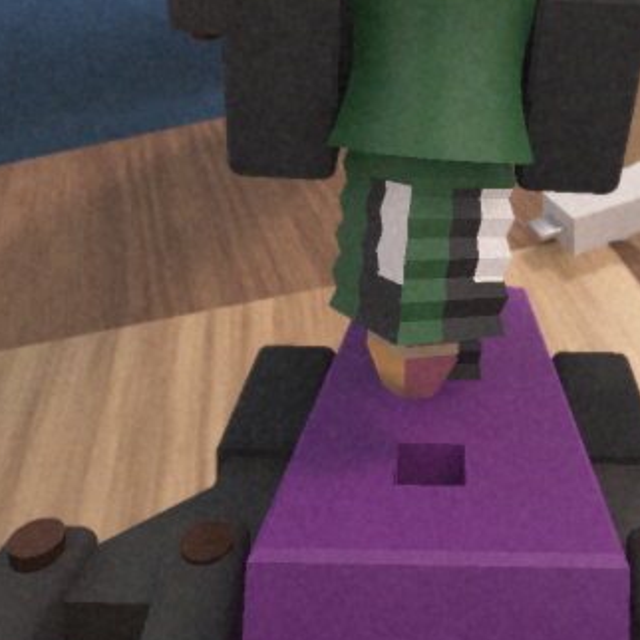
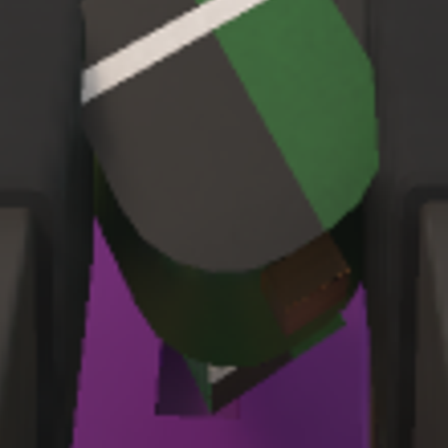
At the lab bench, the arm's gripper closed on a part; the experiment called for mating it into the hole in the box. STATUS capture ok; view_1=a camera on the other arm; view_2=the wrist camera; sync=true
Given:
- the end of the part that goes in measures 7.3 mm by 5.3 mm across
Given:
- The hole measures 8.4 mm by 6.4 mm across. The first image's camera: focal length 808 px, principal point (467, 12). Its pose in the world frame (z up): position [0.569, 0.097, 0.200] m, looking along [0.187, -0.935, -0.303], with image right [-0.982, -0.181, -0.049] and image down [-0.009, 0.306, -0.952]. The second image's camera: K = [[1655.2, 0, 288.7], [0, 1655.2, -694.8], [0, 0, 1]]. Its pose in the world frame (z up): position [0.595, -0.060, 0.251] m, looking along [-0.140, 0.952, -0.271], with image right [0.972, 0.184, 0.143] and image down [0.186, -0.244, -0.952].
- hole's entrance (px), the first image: (430, 463)
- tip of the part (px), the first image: (407, 390)
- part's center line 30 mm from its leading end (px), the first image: (435, 62)
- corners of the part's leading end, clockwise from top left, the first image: (383, 385), (410, 382), (432, 396), (404, 400)
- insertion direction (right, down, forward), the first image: [-0.03, 1.00, -0.09]
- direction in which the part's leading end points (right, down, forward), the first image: [-0.08, 0.99, -0.13]
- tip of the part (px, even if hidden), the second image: (234, 305)
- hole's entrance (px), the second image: (200, 355)
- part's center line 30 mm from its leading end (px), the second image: (225, 136)
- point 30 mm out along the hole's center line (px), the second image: (212, 182)
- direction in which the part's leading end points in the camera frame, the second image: [0.00, 0.76, 0.66]
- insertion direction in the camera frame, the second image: [-0.06, 0.78, 0.63]
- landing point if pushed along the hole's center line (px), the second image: (230, 340)
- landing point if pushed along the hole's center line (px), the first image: (404, 468)
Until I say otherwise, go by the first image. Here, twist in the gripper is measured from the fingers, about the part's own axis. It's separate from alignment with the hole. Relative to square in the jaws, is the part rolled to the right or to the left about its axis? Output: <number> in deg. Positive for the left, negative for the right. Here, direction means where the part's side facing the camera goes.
-29
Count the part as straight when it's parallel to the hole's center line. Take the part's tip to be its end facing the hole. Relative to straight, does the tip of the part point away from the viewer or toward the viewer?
toward
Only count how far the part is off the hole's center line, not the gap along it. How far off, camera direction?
1 mm too close to the camera.
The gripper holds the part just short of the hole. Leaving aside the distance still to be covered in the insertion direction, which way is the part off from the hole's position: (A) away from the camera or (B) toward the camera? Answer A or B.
B
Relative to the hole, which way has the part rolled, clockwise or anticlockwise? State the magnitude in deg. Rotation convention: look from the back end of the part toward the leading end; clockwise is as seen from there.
anticlockwise, 32°
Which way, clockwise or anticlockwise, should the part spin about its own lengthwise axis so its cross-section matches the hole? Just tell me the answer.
clockwise
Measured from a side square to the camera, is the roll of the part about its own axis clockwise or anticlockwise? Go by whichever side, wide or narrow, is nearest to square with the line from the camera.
anticlockwise
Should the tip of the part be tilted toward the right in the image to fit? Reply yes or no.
yes
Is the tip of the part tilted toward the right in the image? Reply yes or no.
no
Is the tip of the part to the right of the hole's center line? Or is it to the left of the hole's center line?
left
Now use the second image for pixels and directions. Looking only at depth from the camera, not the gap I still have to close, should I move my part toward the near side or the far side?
Toward the near side.
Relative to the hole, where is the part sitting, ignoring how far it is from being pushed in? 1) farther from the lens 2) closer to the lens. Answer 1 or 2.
1
